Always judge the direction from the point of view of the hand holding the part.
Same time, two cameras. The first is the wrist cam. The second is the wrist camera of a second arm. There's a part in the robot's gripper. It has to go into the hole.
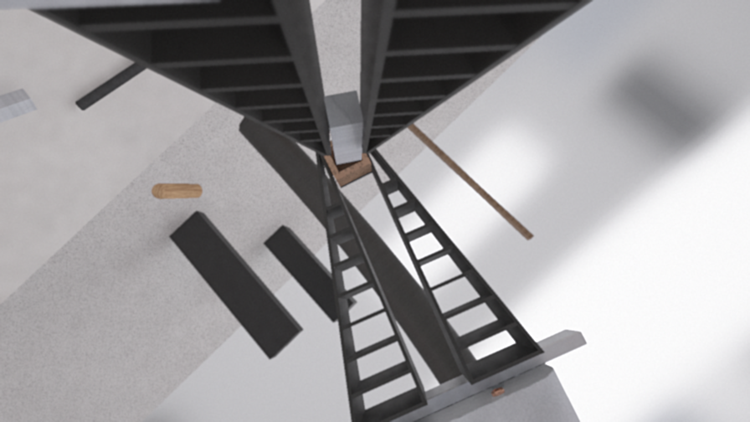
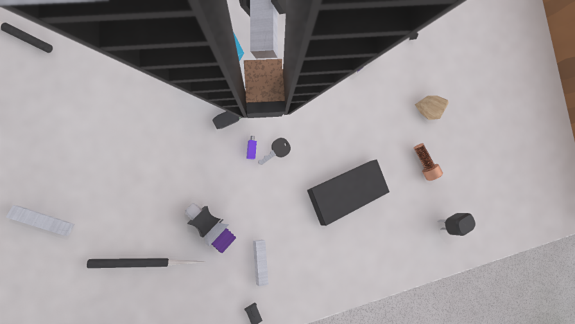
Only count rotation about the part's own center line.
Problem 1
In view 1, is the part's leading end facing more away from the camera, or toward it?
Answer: away
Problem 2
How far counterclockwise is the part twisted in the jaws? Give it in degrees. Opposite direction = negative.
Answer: +7
